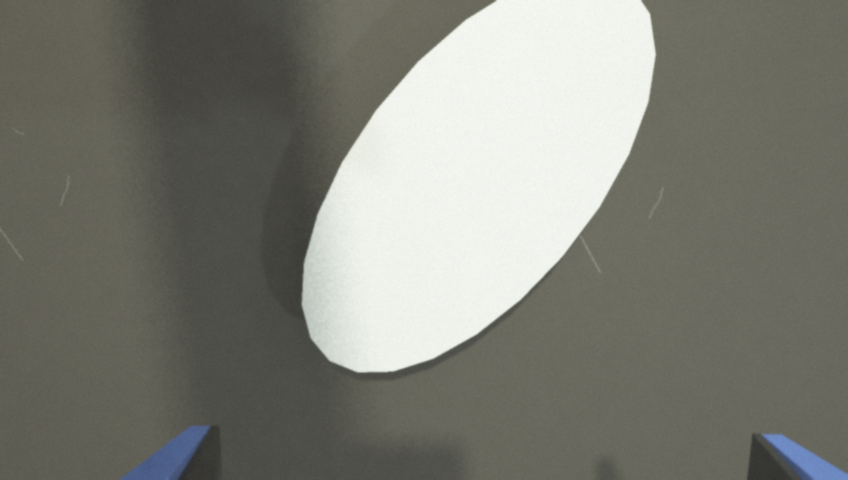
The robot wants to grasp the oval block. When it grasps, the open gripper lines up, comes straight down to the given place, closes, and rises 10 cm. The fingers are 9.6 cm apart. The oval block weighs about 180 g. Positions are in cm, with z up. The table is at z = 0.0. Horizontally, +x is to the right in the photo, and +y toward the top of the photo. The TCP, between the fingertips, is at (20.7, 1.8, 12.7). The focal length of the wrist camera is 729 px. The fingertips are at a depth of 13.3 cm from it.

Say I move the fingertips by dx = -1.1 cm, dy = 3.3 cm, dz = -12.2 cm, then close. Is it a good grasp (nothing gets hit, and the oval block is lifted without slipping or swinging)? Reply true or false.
false

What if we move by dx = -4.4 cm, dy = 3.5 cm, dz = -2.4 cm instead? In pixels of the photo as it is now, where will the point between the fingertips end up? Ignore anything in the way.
(264, 241)

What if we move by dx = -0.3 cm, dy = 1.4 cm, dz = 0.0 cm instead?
(466, 384)

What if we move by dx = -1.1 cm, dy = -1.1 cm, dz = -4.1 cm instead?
(425, 413)
